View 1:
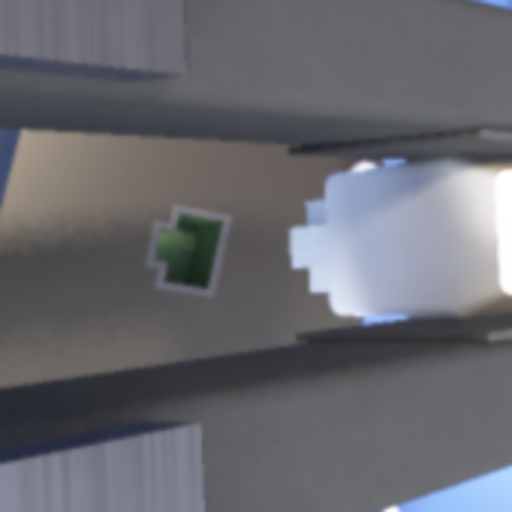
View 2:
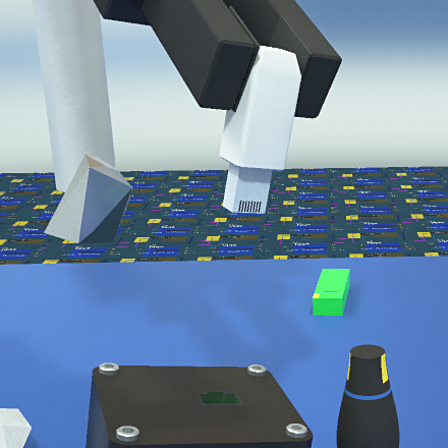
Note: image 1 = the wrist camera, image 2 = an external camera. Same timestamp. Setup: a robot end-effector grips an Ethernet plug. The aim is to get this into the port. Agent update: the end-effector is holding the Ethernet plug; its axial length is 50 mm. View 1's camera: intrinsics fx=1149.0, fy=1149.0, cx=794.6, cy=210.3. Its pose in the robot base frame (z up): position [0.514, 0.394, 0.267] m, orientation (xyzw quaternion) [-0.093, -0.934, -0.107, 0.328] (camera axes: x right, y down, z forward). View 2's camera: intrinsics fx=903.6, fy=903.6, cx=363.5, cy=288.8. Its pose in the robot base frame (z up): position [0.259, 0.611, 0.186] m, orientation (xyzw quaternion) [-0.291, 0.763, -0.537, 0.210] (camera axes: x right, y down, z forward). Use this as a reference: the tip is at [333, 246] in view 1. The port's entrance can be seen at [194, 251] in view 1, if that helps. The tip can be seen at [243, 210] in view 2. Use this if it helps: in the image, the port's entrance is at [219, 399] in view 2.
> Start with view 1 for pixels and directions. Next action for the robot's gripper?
Tilt the Ethernet plug's back end 3° left, pivoting on its tip. Twist it 14° clockwise, as seen from its back end. Then guide it straight in.
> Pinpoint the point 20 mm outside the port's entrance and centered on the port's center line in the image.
[228, 249]
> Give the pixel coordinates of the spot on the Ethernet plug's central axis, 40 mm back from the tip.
[492, 234]
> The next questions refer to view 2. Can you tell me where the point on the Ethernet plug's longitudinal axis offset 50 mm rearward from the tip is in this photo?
[271, 49]
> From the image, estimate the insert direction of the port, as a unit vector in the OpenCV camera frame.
[-0.16, 0.95, 0.27]
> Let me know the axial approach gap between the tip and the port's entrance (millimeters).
64.9 mm
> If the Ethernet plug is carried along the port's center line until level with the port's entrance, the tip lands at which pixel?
[219, 399]
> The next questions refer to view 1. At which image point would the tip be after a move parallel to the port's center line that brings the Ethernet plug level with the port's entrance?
[194, 251]
